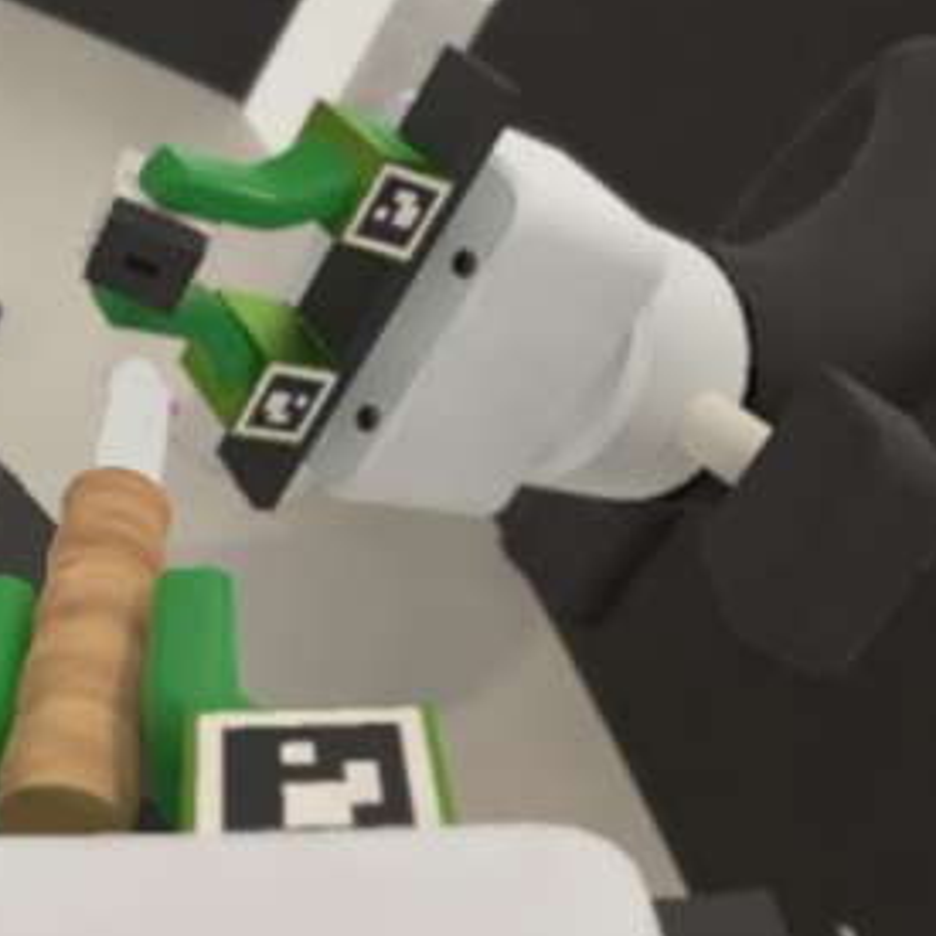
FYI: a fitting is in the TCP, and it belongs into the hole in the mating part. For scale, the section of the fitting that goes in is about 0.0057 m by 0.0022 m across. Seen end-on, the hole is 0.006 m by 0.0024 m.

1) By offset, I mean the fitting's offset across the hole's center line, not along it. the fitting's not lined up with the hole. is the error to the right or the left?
to the right
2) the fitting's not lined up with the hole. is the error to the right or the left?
to the right
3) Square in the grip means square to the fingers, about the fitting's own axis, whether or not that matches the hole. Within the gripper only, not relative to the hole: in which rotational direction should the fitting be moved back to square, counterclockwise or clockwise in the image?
Counterclockwise
